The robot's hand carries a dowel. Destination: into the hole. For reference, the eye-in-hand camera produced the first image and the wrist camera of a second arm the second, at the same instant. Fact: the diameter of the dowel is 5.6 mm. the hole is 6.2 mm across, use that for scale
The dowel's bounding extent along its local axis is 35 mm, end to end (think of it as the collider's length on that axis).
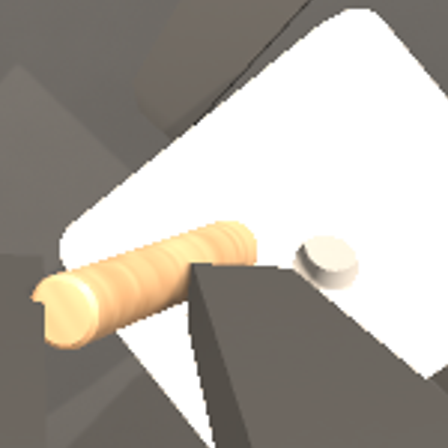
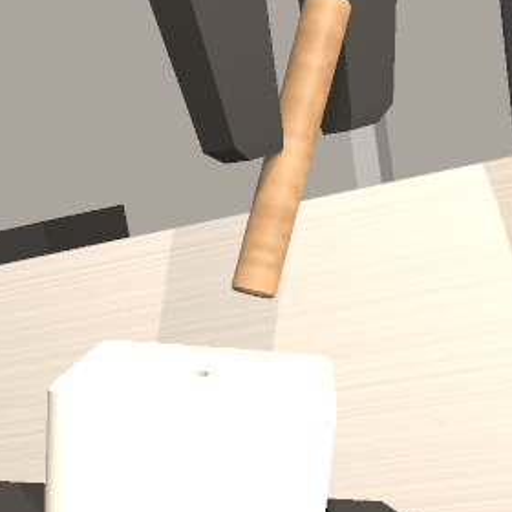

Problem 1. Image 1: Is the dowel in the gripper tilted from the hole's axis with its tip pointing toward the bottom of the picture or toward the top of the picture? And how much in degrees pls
1 deg down
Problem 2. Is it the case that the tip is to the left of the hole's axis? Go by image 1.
Yes
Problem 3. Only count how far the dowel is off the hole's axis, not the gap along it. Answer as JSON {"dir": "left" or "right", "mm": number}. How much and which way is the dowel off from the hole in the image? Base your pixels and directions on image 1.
{"dir": "left", "mm": 7.9}
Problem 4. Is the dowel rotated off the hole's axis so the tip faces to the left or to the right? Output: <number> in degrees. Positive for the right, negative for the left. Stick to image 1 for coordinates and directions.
14
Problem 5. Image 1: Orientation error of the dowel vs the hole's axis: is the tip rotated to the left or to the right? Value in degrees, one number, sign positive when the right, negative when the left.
14
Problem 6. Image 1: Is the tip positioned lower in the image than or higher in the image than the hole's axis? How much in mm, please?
2.9 mm higher
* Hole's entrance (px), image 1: (325, 266)
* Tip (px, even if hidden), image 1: (230, 249)
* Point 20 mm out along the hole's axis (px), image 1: (310, 307)
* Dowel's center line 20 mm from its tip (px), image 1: (143, 281)
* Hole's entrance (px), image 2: (184, 372)
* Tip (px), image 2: (252, 294)
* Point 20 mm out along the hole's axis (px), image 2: (196, 206)
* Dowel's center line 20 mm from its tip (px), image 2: (294, 130)
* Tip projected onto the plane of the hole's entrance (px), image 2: (245, 370)
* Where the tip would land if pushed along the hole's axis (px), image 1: (242, 233)
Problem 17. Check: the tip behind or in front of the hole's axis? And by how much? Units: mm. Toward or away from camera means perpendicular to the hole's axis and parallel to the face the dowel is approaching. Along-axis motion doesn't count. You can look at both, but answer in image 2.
3.7 mm behind
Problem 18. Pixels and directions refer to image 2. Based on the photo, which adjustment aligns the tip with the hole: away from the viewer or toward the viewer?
Toward
